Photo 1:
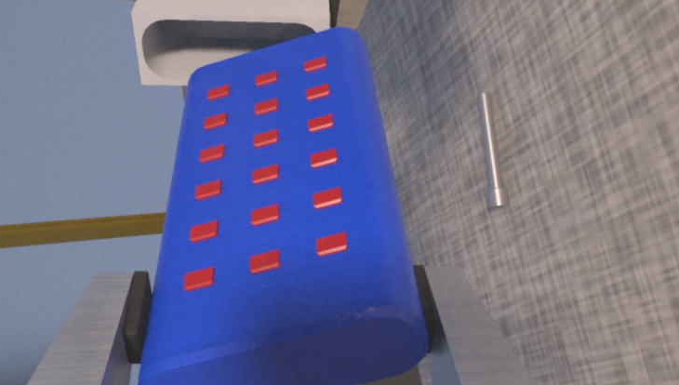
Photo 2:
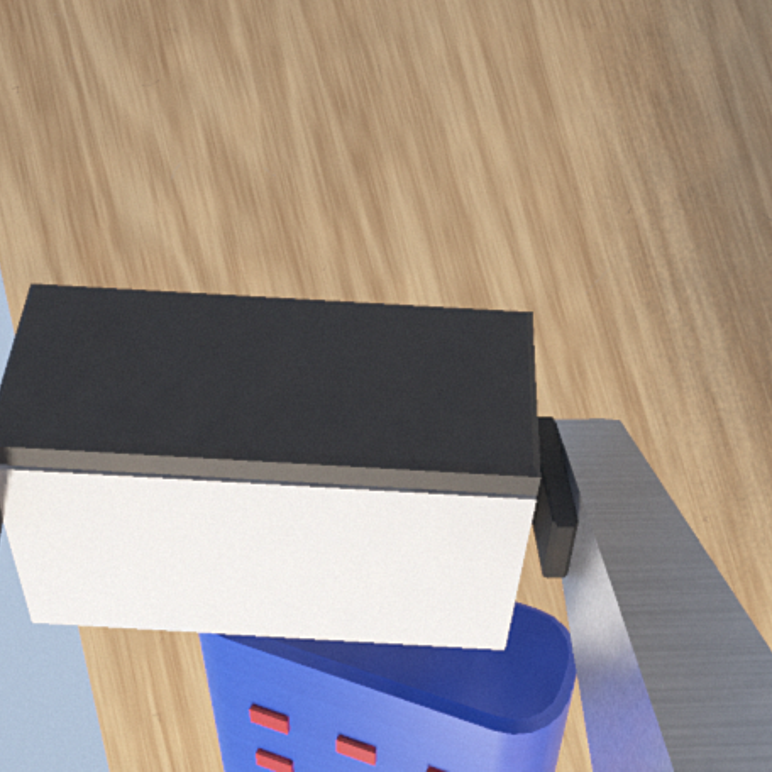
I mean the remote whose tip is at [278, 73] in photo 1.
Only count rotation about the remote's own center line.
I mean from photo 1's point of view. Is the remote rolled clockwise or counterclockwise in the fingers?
Counterclockwise
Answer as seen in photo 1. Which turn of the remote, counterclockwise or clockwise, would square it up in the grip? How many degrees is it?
Clockwise, 18.3°
